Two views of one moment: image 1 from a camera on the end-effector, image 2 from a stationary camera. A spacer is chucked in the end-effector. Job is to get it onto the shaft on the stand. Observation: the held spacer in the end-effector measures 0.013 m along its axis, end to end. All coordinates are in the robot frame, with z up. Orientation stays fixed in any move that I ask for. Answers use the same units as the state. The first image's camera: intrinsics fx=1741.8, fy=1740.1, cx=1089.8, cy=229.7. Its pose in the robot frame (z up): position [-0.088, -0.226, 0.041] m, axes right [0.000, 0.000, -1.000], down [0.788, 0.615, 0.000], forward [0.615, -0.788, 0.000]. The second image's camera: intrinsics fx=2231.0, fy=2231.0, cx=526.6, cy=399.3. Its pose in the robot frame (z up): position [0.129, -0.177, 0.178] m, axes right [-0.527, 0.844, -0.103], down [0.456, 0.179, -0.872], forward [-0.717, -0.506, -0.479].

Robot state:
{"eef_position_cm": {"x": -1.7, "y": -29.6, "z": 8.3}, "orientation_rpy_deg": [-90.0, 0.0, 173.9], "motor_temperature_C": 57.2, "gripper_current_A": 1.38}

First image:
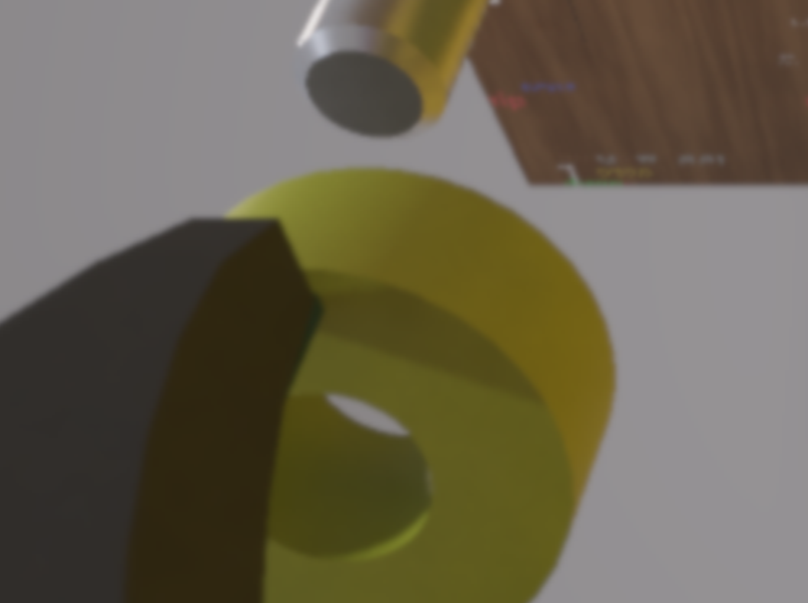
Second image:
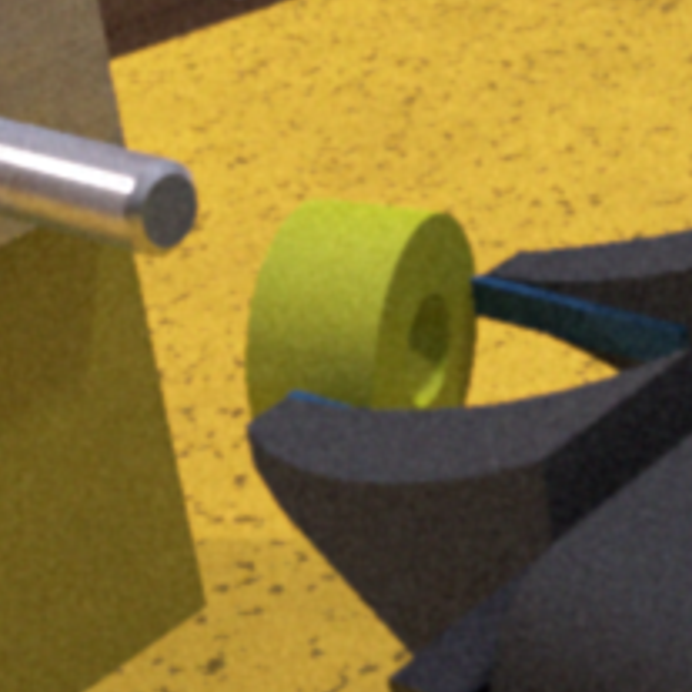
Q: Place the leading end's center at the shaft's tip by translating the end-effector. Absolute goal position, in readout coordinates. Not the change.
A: {"x": -2.3, "y": -31.6, "z": 9.0}
